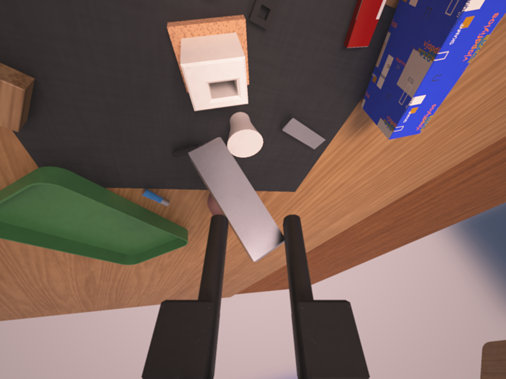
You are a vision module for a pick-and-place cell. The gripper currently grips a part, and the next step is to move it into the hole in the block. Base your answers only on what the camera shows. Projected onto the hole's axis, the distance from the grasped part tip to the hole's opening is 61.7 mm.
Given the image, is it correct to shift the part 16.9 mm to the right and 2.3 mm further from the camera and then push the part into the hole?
Not yet. Tilt the part's tail end 23° to the left and 24° nearer to the camera, pivoting on its tip. Twist it 3° anticlockwise, as seen from its tail end. Then make that move, and push it straight in.

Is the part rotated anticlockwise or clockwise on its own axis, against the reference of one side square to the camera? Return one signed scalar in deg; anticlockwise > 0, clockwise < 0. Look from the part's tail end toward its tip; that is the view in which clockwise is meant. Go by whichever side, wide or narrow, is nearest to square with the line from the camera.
-10
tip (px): (204, 148)
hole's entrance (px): (223, 91)
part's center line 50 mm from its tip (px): (252, 224)
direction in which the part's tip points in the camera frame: [-0.53, -0.84, 0.13]
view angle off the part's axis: 66°
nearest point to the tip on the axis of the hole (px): (234, 147)
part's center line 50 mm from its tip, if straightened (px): (210, 229)
